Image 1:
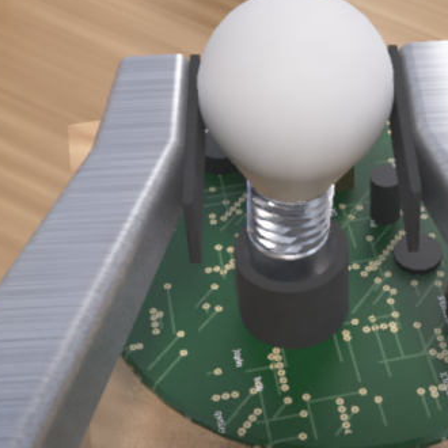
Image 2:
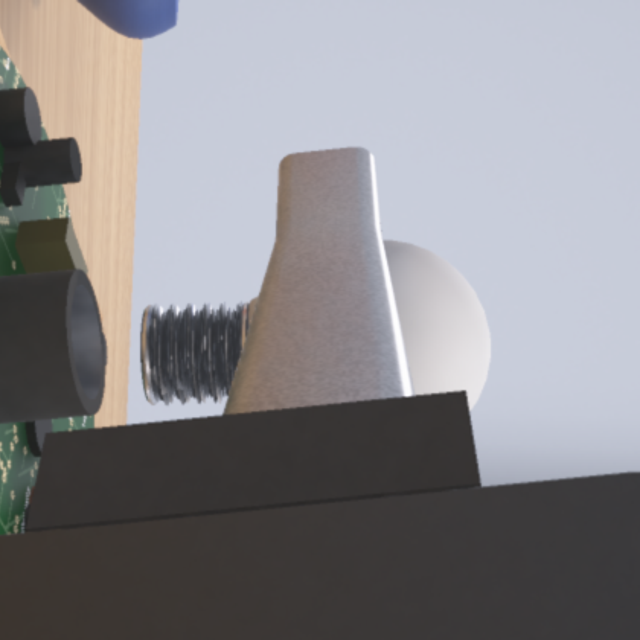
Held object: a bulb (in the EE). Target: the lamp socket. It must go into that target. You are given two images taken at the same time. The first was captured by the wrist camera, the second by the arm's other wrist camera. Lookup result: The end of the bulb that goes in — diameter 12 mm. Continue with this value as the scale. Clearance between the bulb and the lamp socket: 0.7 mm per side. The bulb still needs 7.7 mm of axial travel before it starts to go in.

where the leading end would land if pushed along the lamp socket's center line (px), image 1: (290, 267)
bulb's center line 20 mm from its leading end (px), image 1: (293, 126)
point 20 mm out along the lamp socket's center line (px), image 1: (285, 149)

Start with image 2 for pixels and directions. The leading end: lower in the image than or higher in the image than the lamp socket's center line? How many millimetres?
2.2 mm lower

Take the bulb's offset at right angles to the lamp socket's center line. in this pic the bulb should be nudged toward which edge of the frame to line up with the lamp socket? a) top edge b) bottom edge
a
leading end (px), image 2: (148, 355)
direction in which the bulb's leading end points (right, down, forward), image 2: [-1.00, 0.03, -0.01]
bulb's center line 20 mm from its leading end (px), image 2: (322, 350)
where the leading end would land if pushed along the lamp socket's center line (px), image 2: (82, 361)
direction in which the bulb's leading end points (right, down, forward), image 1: [-0.05, 0.75, 0.66]

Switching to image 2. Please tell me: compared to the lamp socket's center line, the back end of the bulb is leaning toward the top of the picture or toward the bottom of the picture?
down

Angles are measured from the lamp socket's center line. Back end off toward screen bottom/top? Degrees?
Toward screen bottom, 4°
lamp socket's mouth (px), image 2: (87, 342)
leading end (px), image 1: (288, 231)
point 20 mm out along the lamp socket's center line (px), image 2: (256, 326)

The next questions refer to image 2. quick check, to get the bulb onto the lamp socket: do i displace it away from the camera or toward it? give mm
away from the camera, 3.1 mm

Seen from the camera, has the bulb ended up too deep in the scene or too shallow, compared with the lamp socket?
Too shallow
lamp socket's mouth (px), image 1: (290, 248)

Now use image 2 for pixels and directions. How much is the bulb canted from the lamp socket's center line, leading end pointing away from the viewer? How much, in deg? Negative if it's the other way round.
-2

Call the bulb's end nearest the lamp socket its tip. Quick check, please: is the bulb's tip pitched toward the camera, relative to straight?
Yes
